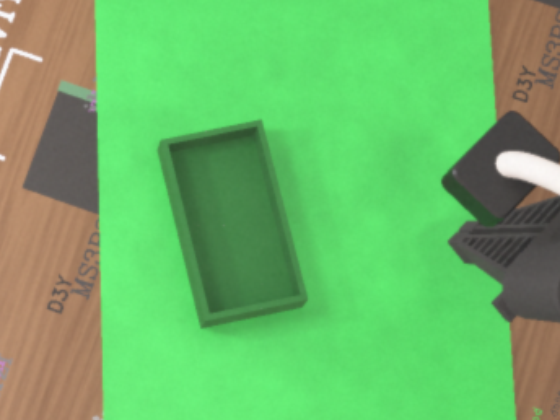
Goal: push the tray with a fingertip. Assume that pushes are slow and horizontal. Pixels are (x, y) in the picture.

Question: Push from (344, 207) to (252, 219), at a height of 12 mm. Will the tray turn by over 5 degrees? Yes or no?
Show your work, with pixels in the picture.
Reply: In the picture, it goes mostly left.
The center of mass is at (230, 225).
The push's line passes through the center of mass.
Pushing left, through the center of mass, slides it with almost no turn.
Answer: No
